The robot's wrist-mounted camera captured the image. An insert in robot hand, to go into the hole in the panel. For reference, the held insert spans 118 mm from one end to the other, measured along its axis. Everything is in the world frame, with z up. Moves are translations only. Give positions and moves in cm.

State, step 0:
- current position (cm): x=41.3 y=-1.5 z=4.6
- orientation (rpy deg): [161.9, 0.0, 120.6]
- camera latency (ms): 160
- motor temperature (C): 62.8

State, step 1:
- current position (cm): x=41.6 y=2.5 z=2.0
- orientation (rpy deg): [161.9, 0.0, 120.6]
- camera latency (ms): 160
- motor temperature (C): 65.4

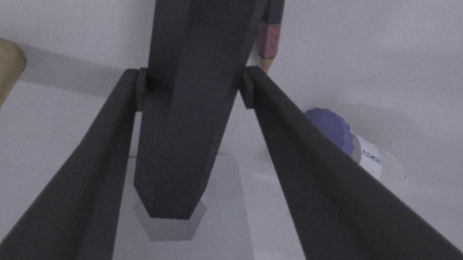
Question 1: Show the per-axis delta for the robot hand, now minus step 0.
x=0.3 y=4.0 z=-2.6
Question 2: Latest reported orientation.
[161.9, 0.0, 120.6]
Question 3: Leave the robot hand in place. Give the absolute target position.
x=41.6 y=2.5 z=2.0
